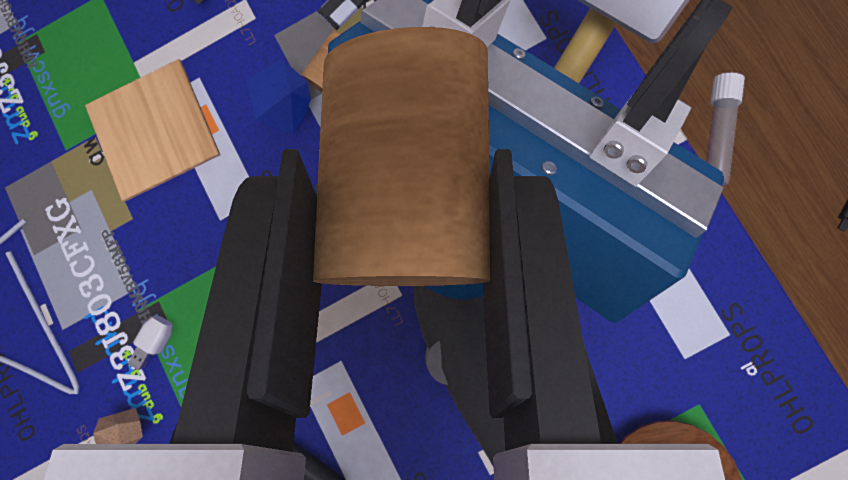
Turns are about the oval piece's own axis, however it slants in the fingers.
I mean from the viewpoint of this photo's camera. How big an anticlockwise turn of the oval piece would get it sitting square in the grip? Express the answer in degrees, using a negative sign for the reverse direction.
-19.0
